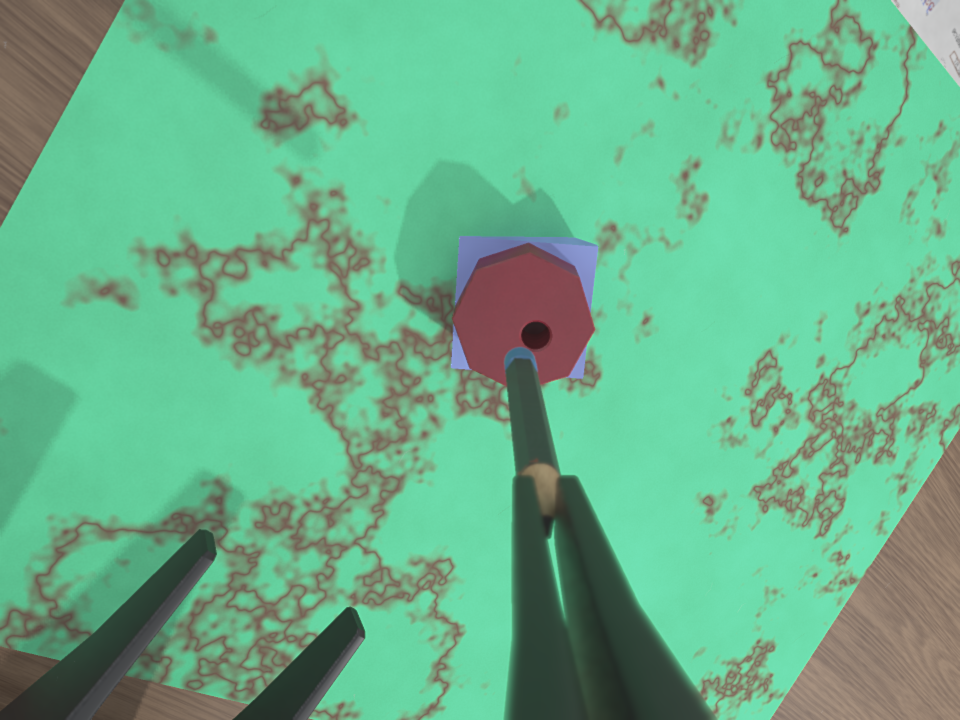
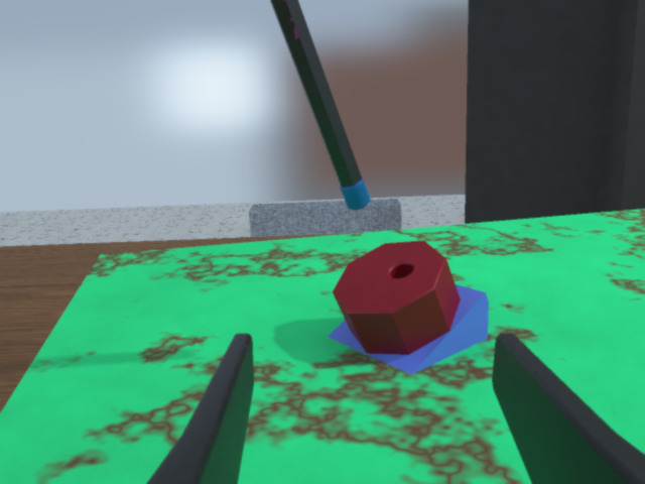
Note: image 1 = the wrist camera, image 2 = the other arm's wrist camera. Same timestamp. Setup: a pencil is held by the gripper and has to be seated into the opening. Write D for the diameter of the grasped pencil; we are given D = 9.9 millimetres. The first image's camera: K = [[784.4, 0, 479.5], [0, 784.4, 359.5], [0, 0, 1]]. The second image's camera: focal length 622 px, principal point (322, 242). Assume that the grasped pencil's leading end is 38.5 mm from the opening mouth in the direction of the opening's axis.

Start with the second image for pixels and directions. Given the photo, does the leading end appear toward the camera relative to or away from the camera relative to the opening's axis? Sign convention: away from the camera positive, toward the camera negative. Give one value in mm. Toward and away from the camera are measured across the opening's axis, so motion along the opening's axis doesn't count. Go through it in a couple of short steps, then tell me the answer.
The second image: leading end at (359, 204), opening at (401, 269)
The first image: leading end at (519, 361), opening at (535, 336)
Let g be the gap along the axis, d the offset away from the second image's camera, and s the offset to the right in the second image
s ≈ -6.1 mm
In the second image it looks 30.4 mm out along the axis: 0.82 g + 0.57 d + 0.01 s = 30.4
In the first image it looks 7.4 mm out along the axis: 0.26 g - 0.65 d + 0.71 s = 7.4
Solving: g = 38.9 mm, d = -2.5 mm
Final answer: -2.5
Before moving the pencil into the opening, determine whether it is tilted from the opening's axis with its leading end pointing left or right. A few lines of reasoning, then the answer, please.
Leading end at (359, 204)
50 mm back along its center line: (316, 89)
If it were straight, that would be at (313, 91)
The difference has a component of 4.2 px right
At about 2.75 px/mm, that's 4.2 / 2.75 = 1.5 mm
Its tail end leans asin(1.5 / 50) = 2° that way, so its leading end points left
Final answer: left
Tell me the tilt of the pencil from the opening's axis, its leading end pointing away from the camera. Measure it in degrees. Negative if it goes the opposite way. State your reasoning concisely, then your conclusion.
Leading end at (359, 204)
50 mm back along its center line: (316, 89)
If it were straight, that would be at (313, 91)
The difference has a component of 1.1 px away from the camera
At about 0.8 px/mm, that's 1.1 / 0.8 = 1.4 mm
Its tail end leans asin(1.4 / 50) = 2° that way, so its leading end points toward the camera
Final answer: -2
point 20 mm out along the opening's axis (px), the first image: (537, 351)
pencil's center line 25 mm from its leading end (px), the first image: (523, 386)
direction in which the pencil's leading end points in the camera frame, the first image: [0.00, -0.29, 0.96]
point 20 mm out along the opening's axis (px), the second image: (386, 233)
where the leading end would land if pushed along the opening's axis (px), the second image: (389, 277)
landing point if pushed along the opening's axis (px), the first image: (518, 330)
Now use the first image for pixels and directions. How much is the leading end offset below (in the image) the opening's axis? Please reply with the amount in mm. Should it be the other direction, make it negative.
-2.1
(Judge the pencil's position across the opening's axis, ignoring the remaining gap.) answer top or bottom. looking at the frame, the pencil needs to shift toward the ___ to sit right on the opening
bottom
